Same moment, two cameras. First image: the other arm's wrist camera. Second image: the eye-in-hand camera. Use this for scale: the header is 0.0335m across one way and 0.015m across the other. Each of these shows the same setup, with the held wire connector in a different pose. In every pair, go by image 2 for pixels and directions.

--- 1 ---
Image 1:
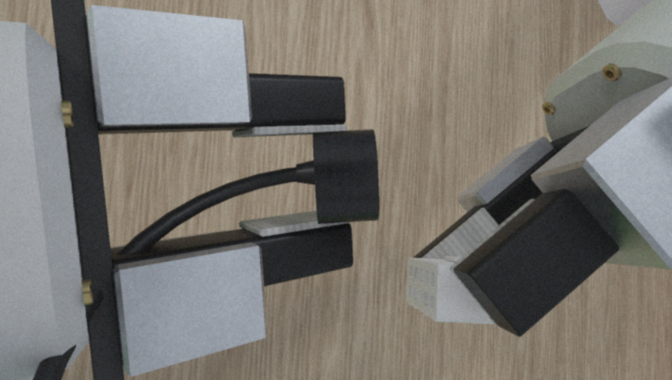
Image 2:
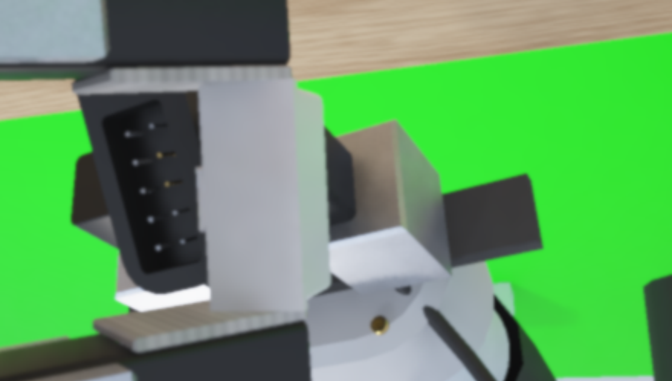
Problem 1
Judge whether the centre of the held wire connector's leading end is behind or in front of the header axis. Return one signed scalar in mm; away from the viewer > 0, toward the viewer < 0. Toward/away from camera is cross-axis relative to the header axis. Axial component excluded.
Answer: -34.2
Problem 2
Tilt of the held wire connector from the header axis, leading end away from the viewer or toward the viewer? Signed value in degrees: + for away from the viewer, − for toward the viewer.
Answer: 7
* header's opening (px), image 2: (151, 188)
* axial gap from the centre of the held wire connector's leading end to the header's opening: 12.2 mm

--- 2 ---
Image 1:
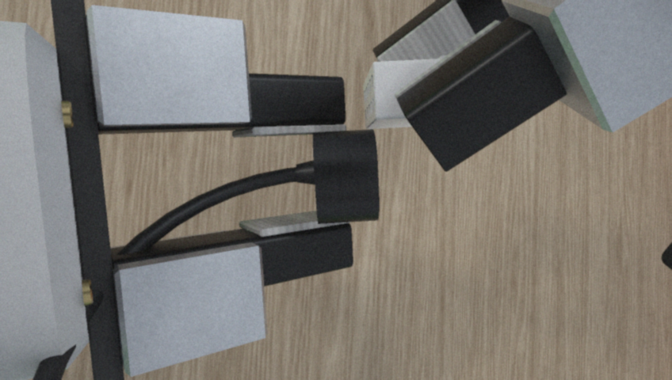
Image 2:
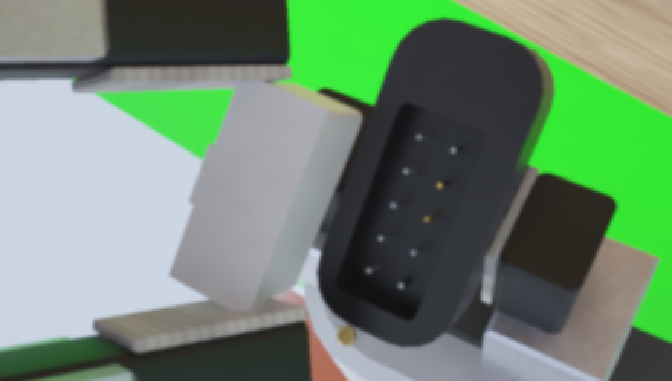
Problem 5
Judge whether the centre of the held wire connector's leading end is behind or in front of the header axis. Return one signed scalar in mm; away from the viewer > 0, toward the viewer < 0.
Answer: 18.2
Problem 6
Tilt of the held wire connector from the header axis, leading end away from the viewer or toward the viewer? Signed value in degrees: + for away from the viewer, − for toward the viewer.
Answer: 0
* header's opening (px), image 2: (407, 213)
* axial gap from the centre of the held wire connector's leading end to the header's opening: 0.2 mm

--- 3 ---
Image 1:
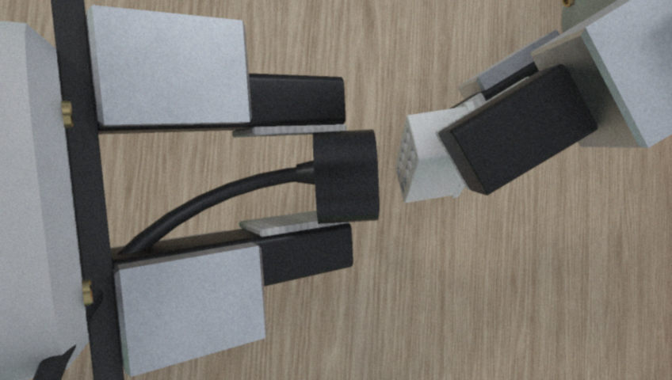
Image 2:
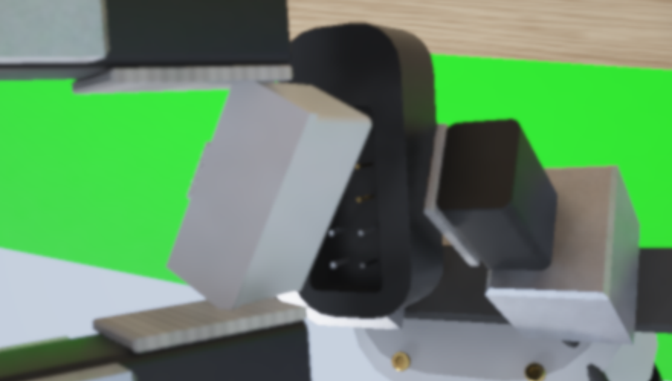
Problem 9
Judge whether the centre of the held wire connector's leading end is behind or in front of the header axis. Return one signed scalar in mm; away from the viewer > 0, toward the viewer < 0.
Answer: 0.7
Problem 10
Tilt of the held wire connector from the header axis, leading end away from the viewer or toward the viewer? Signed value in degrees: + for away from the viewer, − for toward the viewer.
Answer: -5
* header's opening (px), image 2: (340, 200)
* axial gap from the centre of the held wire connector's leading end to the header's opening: 11.0 mm

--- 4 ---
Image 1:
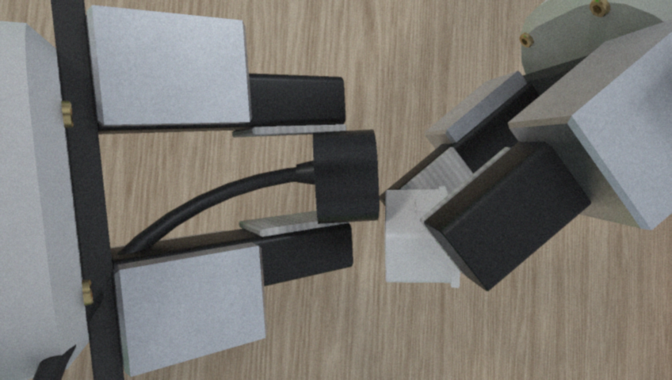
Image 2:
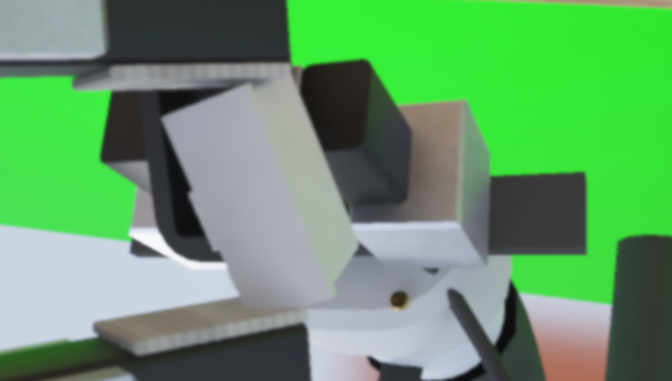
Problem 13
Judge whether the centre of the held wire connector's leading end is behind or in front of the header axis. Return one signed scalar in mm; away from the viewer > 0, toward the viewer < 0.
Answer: -16.5
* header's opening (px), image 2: (200, 147)
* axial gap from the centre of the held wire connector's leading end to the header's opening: 3.2 mm

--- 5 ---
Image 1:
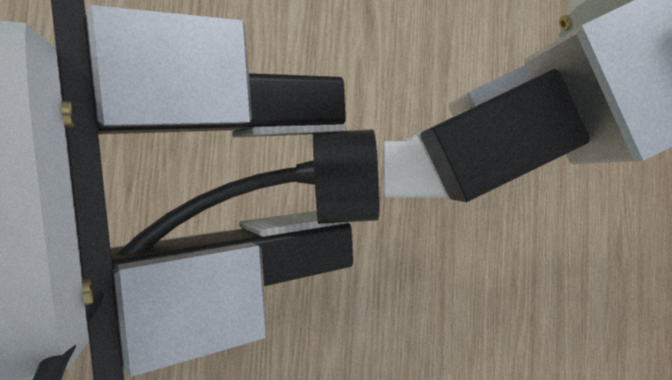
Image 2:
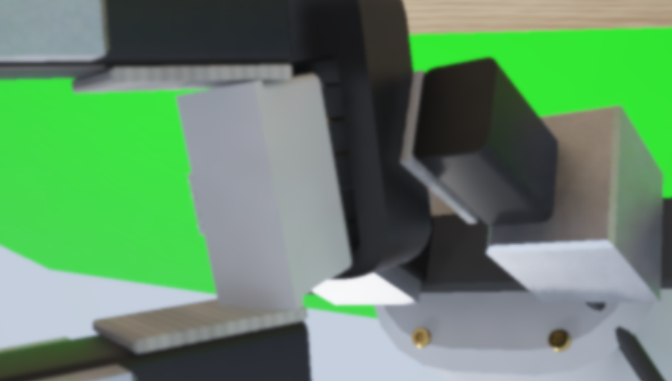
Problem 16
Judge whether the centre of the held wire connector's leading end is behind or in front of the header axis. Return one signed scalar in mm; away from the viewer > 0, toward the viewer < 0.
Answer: 0.5
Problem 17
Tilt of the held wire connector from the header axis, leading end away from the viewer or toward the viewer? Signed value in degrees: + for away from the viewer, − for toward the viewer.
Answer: 2
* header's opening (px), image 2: (312, 157)
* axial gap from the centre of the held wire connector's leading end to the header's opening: 3.7 mm
